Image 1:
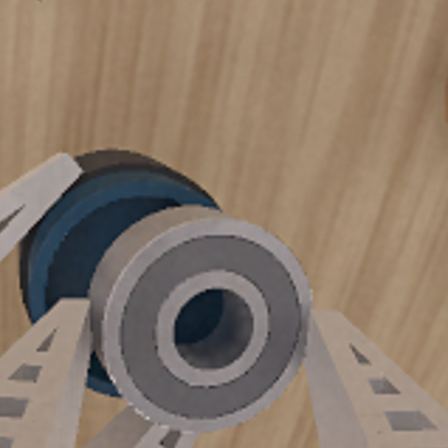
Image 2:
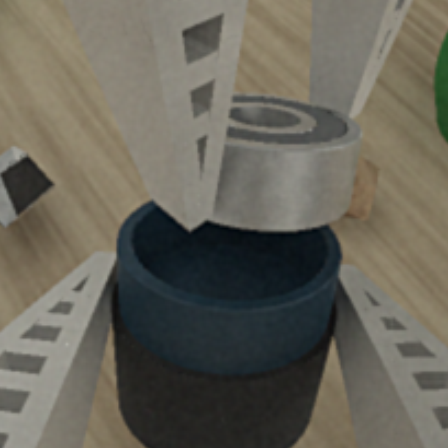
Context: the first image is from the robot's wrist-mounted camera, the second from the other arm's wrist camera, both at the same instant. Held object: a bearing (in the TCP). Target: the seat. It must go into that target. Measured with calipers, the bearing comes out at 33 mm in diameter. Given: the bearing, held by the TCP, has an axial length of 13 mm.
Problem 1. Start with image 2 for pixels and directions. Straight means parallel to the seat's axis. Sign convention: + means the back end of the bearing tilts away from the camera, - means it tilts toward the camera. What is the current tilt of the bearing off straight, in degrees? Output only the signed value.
+4.6
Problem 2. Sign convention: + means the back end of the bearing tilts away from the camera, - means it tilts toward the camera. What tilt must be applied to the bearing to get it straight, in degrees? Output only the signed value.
-4.6
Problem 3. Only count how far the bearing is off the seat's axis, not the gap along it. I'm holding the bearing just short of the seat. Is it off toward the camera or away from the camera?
It's off away from the camera.
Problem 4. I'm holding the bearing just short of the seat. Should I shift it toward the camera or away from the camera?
I should shift it toward the camera.
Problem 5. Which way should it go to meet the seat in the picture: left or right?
Left
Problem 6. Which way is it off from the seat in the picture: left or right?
Right
